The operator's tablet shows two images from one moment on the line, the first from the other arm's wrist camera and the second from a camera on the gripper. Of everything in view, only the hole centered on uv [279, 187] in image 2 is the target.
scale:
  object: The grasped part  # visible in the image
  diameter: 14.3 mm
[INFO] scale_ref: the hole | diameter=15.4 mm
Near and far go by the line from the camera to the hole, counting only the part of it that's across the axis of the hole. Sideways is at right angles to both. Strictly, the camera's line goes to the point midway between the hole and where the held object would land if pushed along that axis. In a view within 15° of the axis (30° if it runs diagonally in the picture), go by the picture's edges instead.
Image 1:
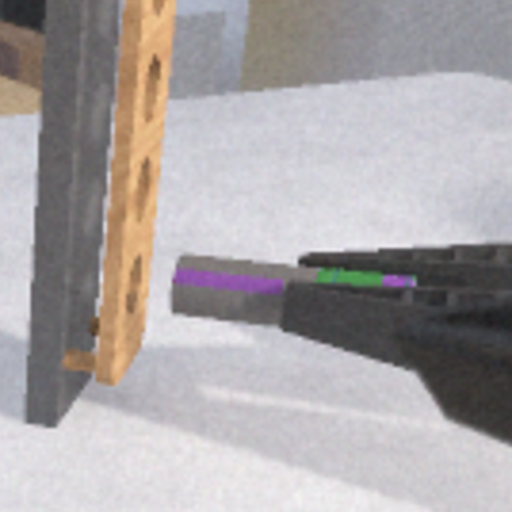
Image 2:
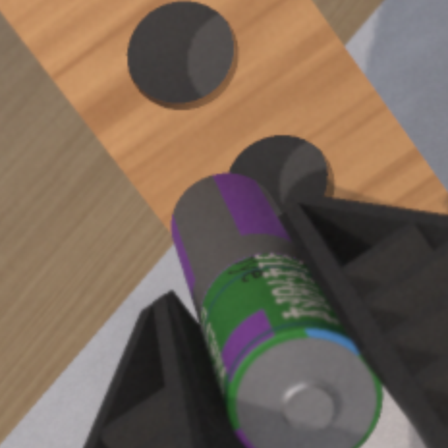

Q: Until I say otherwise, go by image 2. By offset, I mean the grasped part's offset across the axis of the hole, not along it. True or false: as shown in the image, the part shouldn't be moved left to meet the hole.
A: True
